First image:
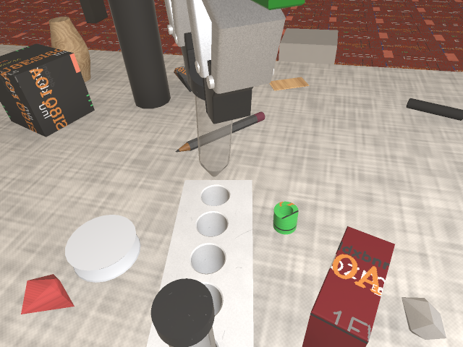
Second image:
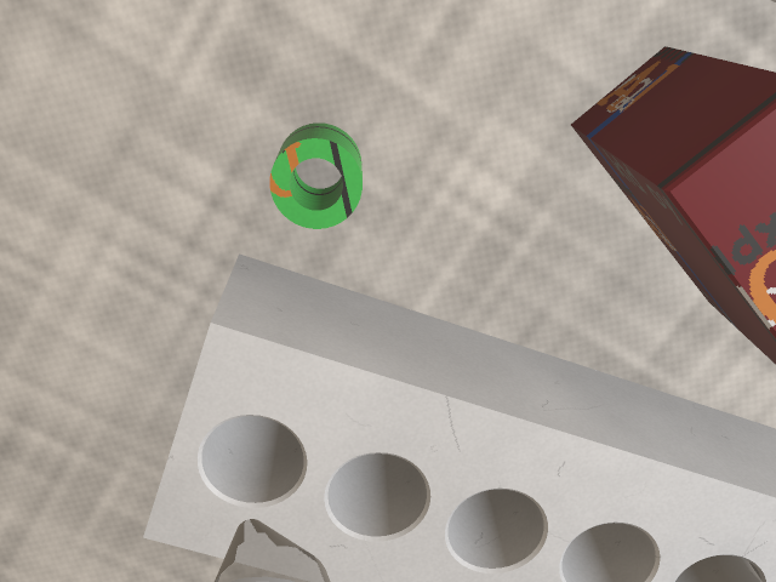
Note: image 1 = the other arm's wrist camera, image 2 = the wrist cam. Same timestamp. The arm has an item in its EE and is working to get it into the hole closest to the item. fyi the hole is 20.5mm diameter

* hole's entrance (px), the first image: [215, 194]
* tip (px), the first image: [214, 173]
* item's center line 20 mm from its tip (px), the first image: [214, 156]
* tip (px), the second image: [250, 530]
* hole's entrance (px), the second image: [252, 462]
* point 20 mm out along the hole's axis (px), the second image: [239, 526]
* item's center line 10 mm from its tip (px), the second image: [260, 567]
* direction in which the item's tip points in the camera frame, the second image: [-0.32, -0.34, 0.88]
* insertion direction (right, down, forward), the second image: [-0.04, -0.37, 0.93]
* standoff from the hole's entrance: 22.0 mm
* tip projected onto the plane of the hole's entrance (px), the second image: [263, 460]
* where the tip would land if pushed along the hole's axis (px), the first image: [216, 196]
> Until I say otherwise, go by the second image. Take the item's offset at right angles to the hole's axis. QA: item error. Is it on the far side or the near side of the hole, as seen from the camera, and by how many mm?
Near side, 1.0 mm
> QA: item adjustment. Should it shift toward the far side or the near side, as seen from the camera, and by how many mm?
Far side, 1.0 mm
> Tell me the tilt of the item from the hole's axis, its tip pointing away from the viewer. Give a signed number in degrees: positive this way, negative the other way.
4
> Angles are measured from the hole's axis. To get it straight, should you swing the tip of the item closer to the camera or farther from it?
closer
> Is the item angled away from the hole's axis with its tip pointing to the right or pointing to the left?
left
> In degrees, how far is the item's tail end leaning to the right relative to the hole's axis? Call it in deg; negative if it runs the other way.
16
